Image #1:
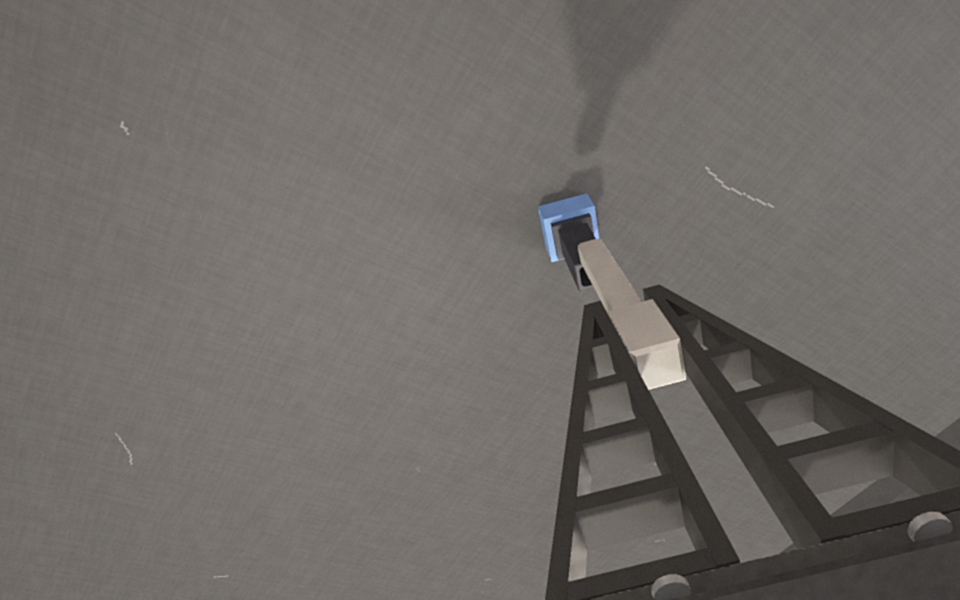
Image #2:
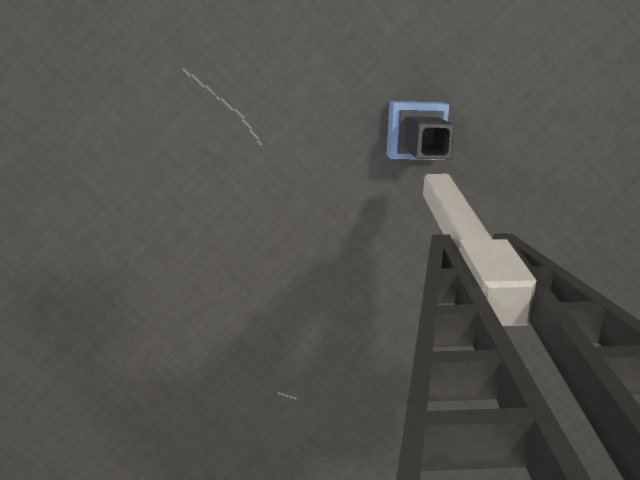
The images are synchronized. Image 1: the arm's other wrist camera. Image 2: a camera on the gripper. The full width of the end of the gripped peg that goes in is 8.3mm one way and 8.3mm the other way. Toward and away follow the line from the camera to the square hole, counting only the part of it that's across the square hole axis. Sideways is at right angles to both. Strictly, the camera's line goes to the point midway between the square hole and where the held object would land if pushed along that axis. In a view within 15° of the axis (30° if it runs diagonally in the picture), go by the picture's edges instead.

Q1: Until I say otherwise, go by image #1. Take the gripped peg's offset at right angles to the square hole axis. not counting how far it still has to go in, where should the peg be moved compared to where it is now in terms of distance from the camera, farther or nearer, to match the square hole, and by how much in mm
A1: farther, 12.9 mm

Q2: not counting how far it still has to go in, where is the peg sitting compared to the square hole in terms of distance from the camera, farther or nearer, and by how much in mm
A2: nearer, 12.9 mm

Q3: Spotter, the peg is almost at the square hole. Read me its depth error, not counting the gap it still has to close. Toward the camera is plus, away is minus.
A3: +12.9 mm

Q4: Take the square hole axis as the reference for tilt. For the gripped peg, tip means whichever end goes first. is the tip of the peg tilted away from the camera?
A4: yes

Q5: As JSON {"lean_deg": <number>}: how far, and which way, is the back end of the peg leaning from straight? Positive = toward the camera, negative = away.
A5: {"lean_deg": 10}
